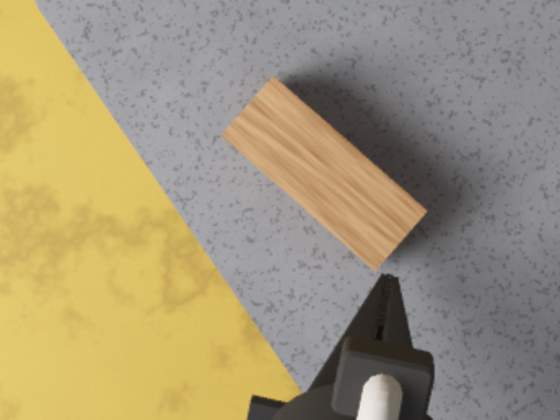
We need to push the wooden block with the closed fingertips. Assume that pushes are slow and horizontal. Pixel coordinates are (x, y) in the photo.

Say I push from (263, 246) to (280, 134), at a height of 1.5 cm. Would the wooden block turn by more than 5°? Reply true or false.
true
